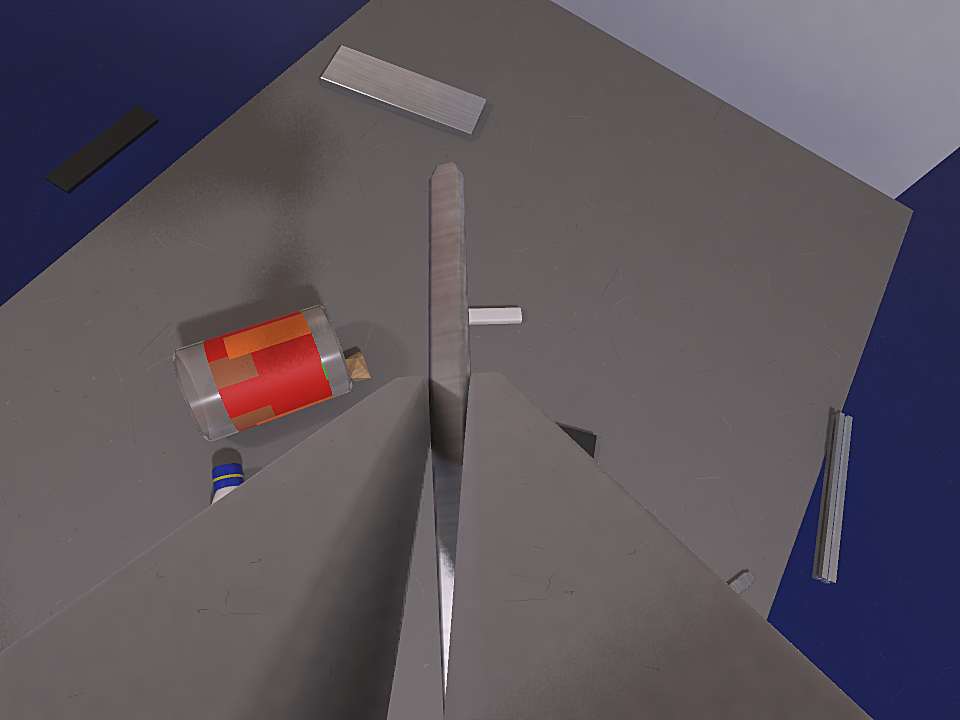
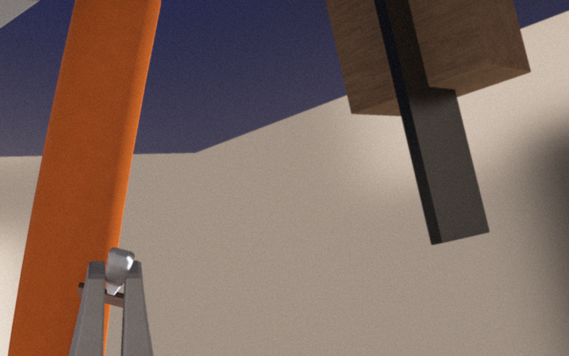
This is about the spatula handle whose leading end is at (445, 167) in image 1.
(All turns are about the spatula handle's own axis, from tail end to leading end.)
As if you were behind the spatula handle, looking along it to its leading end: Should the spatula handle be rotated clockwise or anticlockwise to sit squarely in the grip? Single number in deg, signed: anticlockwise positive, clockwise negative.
-16
